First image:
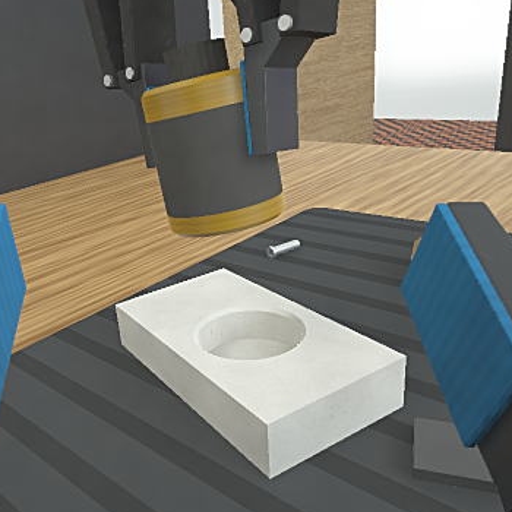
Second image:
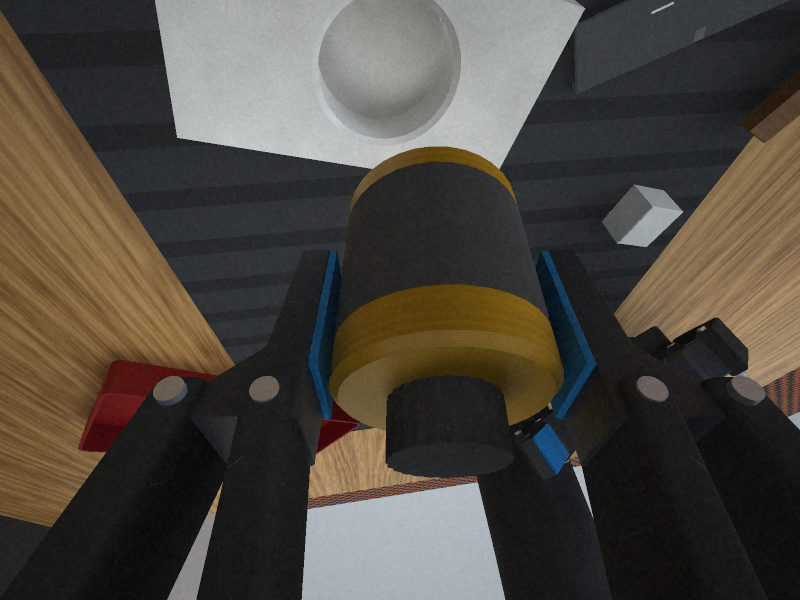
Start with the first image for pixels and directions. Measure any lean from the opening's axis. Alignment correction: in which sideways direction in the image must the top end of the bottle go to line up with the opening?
Right
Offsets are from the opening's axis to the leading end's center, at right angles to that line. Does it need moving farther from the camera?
Yes.
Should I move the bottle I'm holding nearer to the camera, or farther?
I should move it farther.
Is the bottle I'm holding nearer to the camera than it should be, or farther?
It's nearer than it should be.
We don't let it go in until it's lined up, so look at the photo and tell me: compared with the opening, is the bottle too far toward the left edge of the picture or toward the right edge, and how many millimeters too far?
Toward the left edge, 5.8 mm
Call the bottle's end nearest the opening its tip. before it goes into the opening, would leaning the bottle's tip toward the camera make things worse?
yes
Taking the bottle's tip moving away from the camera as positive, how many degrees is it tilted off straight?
-6°
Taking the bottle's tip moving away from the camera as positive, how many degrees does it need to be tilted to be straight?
6°
